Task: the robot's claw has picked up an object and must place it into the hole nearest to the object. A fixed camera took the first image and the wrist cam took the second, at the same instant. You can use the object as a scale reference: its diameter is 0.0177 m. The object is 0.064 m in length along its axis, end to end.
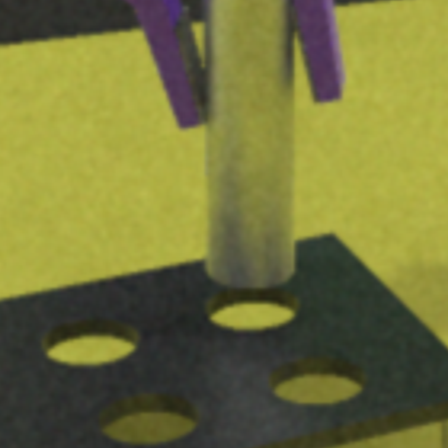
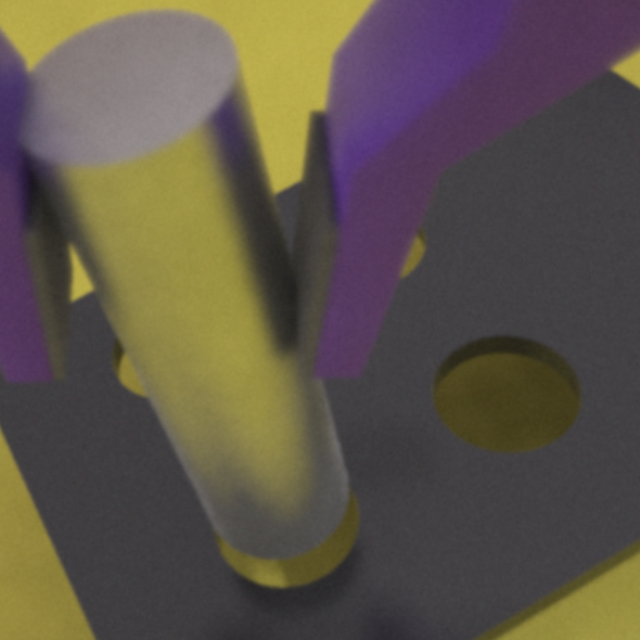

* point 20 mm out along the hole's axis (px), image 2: (261, 437)
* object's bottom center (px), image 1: (250, 268)
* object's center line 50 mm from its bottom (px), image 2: (171, 213)
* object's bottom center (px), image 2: (276, 493)
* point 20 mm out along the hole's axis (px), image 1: (248, 219)
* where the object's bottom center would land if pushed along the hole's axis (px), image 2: (286, 523)
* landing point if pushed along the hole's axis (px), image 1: (252, 304)
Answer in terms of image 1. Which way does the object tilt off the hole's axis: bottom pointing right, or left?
left
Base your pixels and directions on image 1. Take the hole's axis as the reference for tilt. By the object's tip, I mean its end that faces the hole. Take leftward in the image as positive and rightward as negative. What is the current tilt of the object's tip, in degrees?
2°
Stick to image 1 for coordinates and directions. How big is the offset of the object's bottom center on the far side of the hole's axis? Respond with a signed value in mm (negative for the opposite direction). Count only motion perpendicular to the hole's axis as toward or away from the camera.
1
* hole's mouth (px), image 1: (252, 306)
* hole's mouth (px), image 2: (285, 517)
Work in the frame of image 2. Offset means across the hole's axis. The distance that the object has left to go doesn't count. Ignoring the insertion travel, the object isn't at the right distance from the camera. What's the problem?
It's too close to the camera.
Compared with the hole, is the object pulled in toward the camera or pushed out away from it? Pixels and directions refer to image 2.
Pulled in
